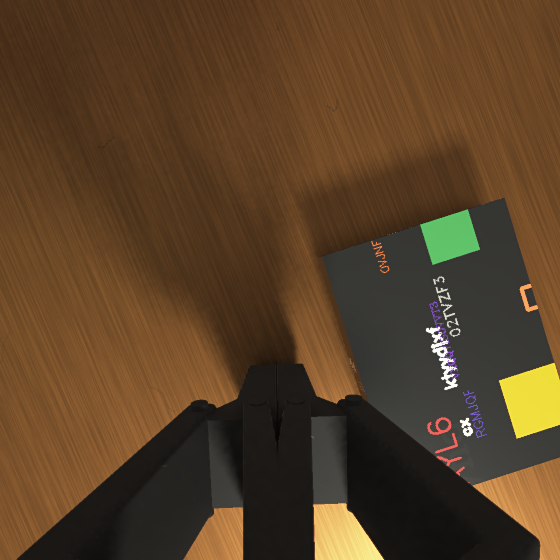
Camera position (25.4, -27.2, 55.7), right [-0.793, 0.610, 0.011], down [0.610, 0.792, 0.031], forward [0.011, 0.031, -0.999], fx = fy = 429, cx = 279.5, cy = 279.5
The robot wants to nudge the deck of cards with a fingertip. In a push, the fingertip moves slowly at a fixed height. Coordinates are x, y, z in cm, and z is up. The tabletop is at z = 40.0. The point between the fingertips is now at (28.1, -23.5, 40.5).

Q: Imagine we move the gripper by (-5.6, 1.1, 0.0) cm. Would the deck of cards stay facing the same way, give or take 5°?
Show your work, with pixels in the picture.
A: The push goes from (277, 396) to (421, 325).
In the picture, it goes mostly right.
The center of mass is at (442, 349). Projected to the push's height, it's at (437, 347).
The push's line passes above the center of mass.
Pushing right, above the center of mass, turns it clockwise.
Answer: No.

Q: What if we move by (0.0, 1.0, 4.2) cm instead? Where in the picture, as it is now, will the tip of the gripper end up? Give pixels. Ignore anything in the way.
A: (302, 477)

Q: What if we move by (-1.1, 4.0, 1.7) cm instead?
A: (378, 489)
